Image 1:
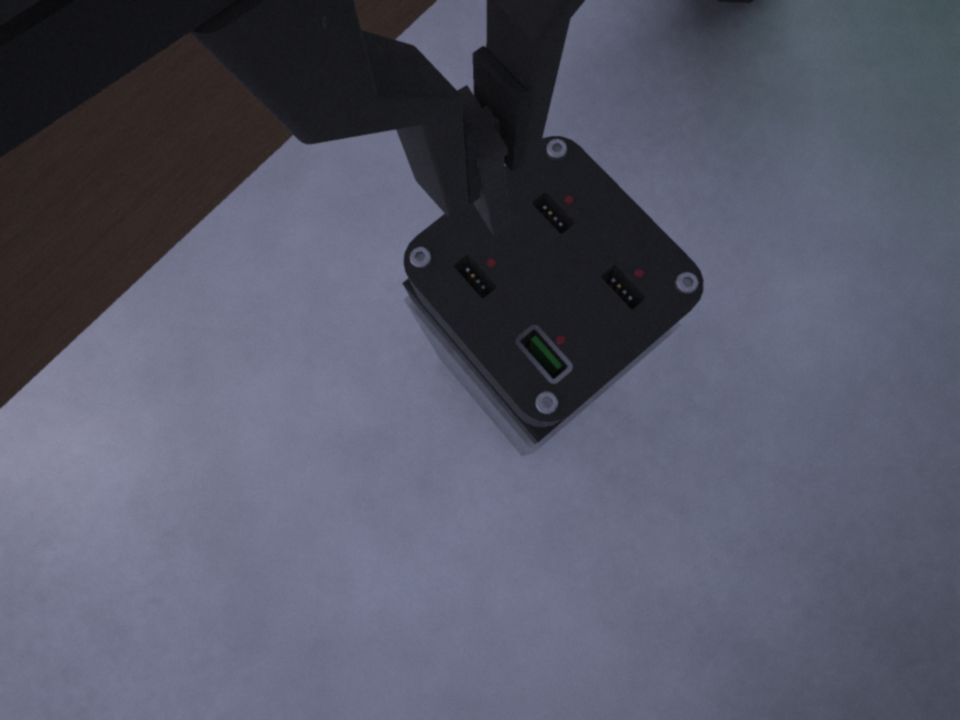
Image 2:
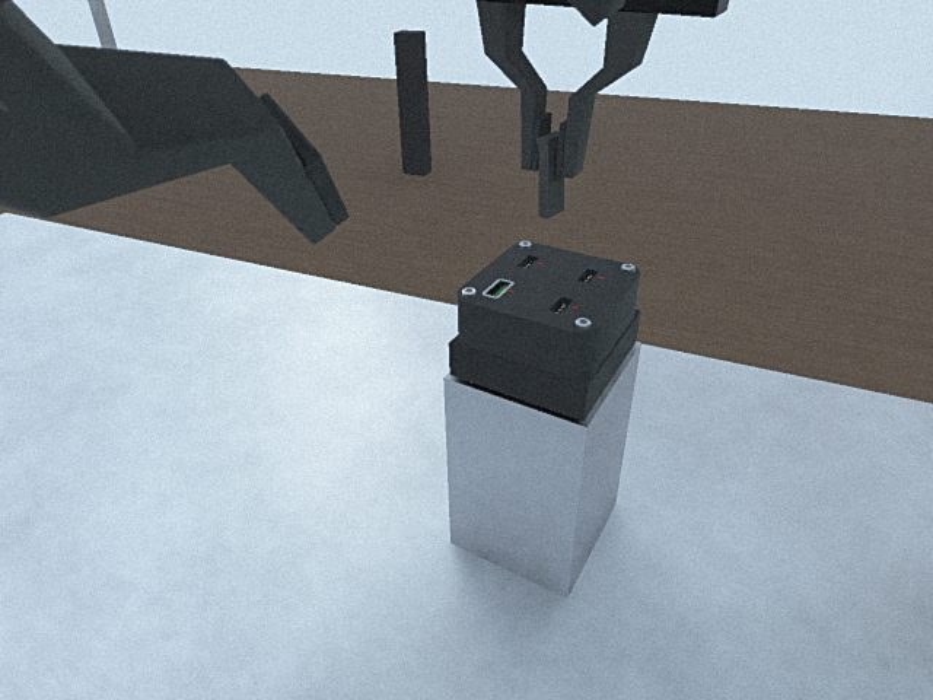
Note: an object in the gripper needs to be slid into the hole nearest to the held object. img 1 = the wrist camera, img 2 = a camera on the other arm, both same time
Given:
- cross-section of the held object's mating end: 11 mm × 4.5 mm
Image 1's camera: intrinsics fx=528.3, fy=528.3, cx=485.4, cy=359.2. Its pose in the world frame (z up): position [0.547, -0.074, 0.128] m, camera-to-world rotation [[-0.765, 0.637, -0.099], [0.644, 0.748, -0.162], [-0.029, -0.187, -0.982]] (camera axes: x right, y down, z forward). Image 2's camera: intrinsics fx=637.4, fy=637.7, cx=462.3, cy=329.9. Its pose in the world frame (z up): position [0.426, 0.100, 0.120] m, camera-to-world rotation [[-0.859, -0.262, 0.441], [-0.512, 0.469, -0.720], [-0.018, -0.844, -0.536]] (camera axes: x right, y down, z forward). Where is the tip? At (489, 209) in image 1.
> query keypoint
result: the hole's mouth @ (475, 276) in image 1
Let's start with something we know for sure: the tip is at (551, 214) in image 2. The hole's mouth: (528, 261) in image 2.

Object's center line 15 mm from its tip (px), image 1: (482, 172)
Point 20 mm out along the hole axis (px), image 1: (470, 243)
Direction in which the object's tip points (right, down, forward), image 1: [0.10, 0.17, 0.98]
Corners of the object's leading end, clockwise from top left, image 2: (538, 217), (554, 209), (564, 211), (547, 219)
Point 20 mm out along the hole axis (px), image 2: (529, 215)
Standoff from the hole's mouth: 20.9 mm
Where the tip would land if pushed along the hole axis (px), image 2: (548, 263)
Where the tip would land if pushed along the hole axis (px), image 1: (491, 248)
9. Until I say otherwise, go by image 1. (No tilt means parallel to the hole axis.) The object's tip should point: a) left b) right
a
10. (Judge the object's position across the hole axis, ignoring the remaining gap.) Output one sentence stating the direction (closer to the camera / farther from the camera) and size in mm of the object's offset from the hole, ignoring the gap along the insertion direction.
The object is 6.7 mm farther from the camera.
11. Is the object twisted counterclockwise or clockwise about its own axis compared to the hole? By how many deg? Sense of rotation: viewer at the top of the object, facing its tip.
11 degrees clockwise
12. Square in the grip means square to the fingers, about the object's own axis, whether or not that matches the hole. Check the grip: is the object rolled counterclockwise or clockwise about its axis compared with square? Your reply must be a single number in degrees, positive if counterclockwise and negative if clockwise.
-11
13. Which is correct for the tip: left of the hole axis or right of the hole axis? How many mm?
4.7 mm right
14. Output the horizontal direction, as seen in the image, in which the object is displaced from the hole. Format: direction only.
right
